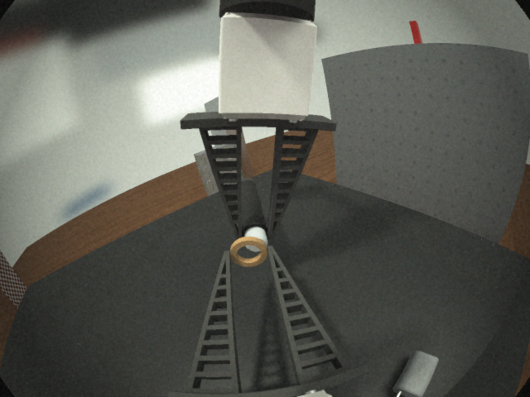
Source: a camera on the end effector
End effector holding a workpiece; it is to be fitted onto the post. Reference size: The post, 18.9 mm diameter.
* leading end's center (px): [248, 250]
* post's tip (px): [256, 245]
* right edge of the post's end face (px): [265, 244]
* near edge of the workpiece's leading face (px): [246, 236]
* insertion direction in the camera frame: [-0.15, -0.48, 0.86]
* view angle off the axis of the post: 43 degrees
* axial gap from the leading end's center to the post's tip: 7.1 mm
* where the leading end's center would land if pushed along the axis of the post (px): [247, 244]
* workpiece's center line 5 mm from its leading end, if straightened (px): [249, 254]
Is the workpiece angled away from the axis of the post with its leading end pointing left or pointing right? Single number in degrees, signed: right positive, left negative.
2
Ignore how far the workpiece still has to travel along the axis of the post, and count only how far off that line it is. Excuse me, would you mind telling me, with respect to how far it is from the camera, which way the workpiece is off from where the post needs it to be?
Too near the camera
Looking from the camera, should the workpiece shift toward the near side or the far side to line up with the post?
Far side
